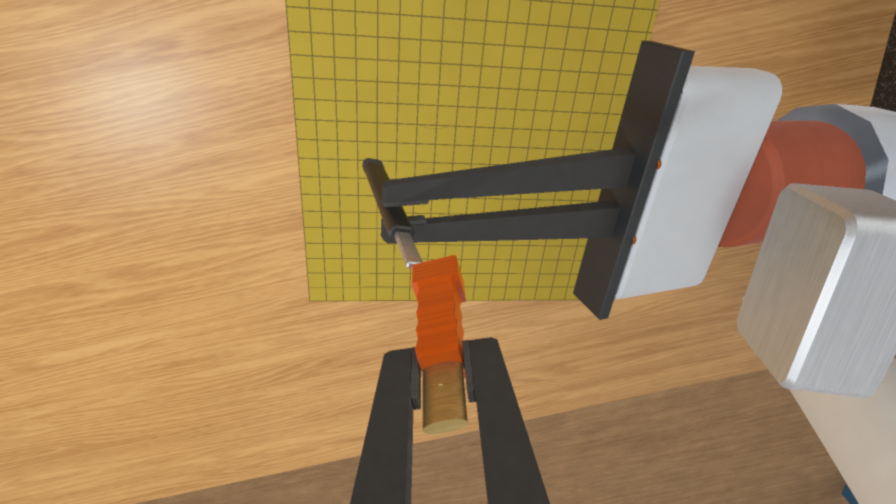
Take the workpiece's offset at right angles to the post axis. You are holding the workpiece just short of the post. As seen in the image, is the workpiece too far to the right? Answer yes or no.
Yes
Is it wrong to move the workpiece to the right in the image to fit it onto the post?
Yes
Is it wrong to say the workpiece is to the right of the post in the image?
No
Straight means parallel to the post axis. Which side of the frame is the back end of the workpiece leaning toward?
Left
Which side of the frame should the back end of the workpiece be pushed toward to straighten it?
Right
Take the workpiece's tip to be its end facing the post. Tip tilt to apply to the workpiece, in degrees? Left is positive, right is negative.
+13.1°
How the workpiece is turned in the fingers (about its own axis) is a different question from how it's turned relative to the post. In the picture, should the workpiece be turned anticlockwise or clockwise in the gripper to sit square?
clockwise
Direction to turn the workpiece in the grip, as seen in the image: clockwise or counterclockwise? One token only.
clockwise
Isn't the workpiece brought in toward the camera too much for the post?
No
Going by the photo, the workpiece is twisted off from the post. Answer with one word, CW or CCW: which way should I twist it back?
CW
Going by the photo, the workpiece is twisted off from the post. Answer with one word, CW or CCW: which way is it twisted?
CCW
